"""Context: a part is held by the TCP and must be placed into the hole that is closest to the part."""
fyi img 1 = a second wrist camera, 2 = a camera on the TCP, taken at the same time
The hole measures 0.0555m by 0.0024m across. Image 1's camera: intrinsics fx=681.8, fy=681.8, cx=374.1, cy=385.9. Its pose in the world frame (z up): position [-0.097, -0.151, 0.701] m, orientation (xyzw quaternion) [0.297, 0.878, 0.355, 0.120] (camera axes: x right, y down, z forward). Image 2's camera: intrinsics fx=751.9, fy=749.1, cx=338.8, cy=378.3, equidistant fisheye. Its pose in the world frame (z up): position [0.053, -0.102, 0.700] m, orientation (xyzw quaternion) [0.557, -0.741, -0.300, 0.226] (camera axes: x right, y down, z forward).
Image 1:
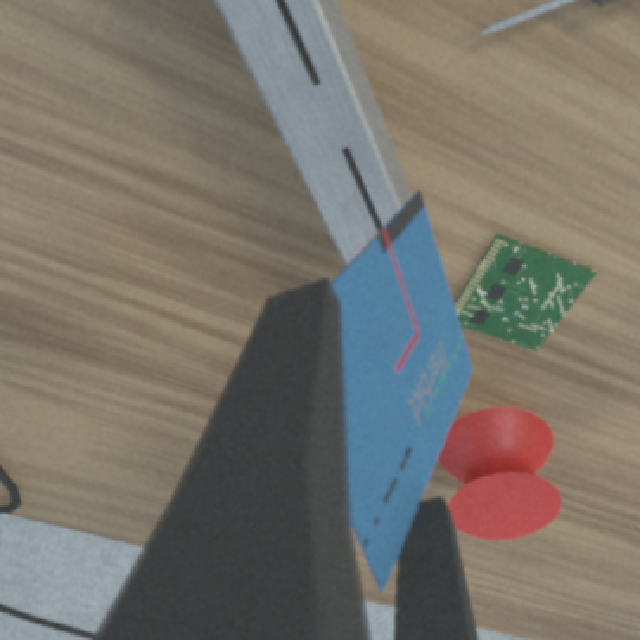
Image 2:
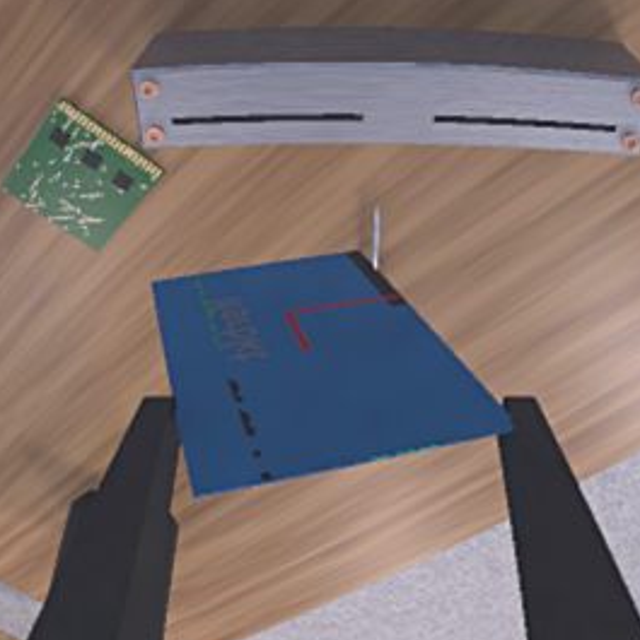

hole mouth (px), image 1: (377, 223)
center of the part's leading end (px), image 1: (447, 285)
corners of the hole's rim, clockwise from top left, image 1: (341, 149), (348, 146), (408, 286), (402, 288)
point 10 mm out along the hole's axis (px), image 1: (377, 239)
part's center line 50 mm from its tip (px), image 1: (393, 376)
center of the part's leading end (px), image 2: (257, 265)
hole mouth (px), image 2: (266, 118)
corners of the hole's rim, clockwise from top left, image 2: (171, 117), (364, 113), (363, 121), (172, 125)
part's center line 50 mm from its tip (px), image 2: (306, 356)
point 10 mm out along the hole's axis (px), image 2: (263, 132)
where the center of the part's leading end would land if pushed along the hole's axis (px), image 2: (270, 179)
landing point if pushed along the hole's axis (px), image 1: (436, 202)
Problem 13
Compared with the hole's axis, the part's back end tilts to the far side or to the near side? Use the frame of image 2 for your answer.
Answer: near side
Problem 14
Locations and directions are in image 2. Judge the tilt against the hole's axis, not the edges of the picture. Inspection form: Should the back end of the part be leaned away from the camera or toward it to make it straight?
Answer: The back end should be leaned 17° away from the camera.
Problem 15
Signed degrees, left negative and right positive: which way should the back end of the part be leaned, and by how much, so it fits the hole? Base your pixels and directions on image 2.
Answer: -14°
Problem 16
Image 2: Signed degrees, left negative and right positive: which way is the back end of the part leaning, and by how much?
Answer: +14°
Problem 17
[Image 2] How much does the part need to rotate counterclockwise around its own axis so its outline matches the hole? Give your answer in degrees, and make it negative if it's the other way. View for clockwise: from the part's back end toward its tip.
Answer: 0
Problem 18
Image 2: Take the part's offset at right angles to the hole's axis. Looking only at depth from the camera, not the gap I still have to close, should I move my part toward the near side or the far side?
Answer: Toward the near side.
